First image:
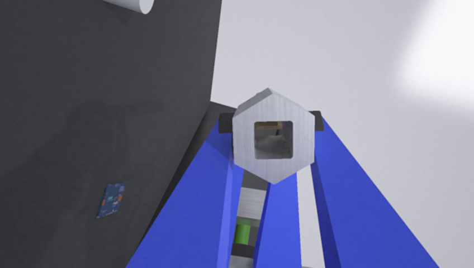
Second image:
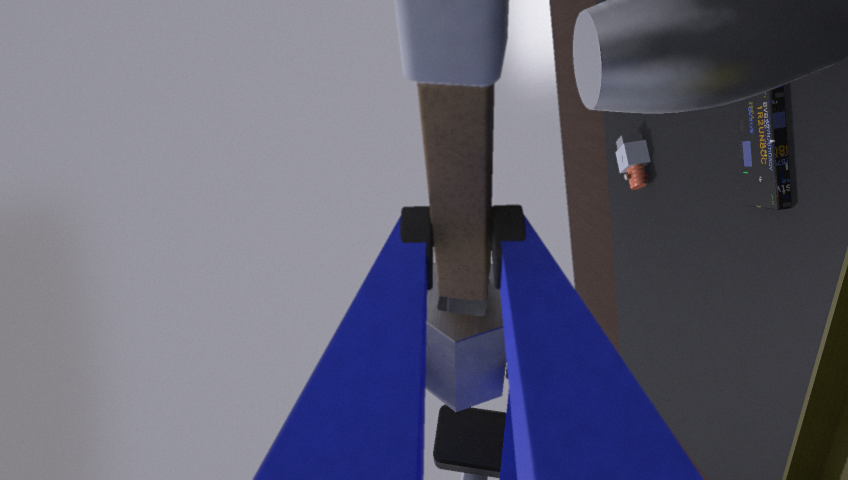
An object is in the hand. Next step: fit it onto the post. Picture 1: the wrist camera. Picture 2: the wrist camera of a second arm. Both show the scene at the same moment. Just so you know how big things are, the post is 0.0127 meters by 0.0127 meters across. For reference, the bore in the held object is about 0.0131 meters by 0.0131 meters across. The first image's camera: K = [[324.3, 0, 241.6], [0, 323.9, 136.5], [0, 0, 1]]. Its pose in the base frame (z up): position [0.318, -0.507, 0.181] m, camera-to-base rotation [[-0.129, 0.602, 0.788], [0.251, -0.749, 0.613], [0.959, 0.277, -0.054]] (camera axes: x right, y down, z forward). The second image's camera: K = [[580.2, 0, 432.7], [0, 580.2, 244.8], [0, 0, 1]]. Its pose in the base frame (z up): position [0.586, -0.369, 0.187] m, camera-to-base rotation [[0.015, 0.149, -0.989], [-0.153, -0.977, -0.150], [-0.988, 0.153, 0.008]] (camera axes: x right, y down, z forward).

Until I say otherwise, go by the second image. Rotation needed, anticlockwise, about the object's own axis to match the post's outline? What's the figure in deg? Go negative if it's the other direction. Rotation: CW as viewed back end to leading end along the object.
0
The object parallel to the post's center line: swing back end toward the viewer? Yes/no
no
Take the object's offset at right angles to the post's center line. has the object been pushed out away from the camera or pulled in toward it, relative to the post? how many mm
pulled in toward the camera, 2 mm
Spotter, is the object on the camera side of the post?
Yes
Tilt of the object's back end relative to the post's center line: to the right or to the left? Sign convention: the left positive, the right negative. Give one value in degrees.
2
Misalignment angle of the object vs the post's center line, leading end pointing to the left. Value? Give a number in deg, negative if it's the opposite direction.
-2
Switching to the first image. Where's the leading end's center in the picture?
(268, 121)
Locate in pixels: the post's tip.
(268, 116)
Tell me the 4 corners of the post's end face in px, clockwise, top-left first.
(256, 105), (279, 104), (279, 127), (257, 128)
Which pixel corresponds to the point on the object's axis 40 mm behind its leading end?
(273, 139)
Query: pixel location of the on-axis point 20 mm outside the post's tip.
(269, 121)
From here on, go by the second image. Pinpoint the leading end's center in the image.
(464, 293)
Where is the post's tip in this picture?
(465, 283)
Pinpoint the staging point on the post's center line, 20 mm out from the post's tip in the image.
(466, 321)
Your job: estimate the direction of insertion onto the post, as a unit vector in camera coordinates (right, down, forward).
[-0.06, -0.62, -0.78]
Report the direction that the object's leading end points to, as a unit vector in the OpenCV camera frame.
[-0.03, -0.66, -0.75]
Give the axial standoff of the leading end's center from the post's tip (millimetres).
2 mm
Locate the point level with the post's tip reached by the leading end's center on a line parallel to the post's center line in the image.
(463, 290)
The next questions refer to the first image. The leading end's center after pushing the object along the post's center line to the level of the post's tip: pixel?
(268, 121)
